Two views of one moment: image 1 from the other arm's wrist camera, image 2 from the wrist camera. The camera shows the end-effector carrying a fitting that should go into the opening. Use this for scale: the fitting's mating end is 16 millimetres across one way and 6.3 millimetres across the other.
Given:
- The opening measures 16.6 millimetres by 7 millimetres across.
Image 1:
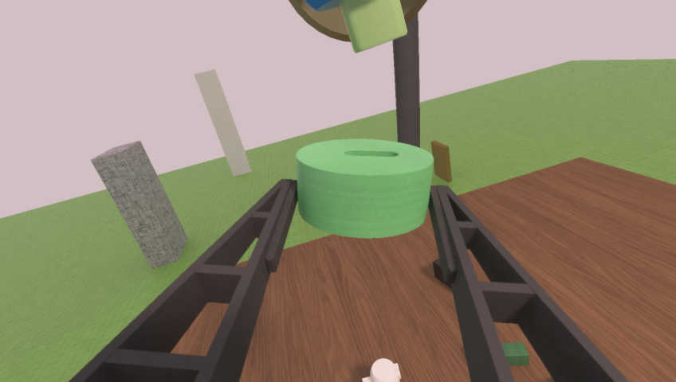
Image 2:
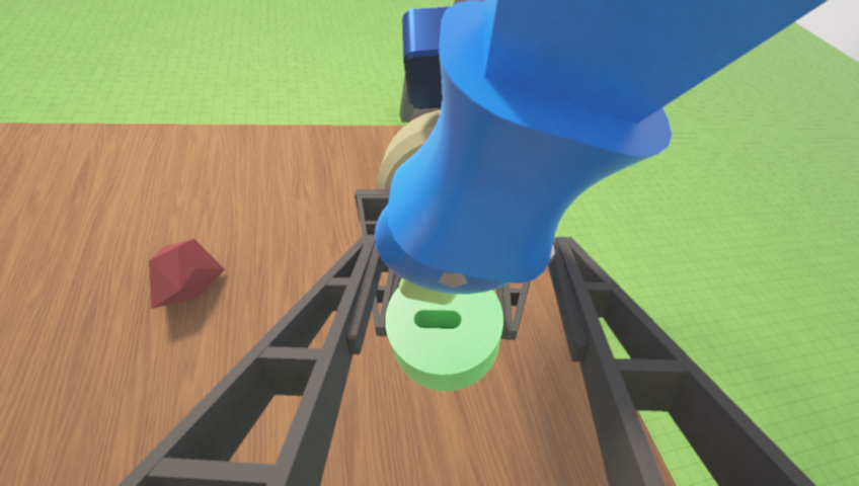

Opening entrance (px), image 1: [370, 152]
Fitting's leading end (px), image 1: [380, 44]
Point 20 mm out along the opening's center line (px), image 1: [374, 84]
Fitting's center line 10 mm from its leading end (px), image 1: [370, 7]
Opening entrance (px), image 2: [437, 319]
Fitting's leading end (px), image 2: [426, 292]
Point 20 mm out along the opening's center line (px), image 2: [434, 290]
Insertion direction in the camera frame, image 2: [0.06, 0.59, 0.80]
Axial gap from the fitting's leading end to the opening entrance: 30.6 mm
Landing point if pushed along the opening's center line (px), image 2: [432, 337]
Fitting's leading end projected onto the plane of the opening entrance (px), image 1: [375, 147]
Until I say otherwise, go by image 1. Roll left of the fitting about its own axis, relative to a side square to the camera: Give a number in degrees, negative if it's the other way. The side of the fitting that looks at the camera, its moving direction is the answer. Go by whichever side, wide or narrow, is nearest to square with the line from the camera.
-3
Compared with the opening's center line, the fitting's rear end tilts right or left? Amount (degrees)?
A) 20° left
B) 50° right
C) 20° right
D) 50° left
A
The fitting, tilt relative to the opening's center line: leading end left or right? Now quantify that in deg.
Right, 20°
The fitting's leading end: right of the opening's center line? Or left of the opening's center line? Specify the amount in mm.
Right, 1.2 mm
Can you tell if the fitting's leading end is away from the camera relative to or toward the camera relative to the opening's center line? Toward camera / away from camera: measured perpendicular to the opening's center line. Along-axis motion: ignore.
Away
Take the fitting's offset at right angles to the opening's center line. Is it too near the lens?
No
